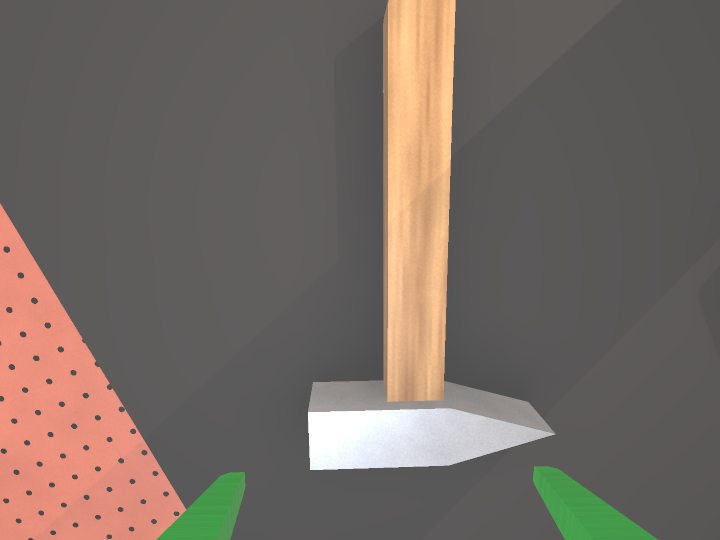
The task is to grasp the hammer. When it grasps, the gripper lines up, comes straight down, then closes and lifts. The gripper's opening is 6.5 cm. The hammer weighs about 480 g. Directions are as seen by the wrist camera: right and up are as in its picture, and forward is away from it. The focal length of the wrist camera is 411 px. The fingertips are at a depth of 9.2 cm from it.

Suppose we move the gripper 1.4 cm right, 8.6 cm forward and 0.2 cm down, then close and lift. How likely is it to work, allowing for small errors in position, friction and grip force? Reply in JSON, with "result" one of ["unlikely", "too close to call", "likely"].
{"result": "likely"}

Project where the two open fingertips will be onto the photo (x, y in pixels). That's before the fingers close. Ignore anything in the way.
(332, 382) and (481, 380)
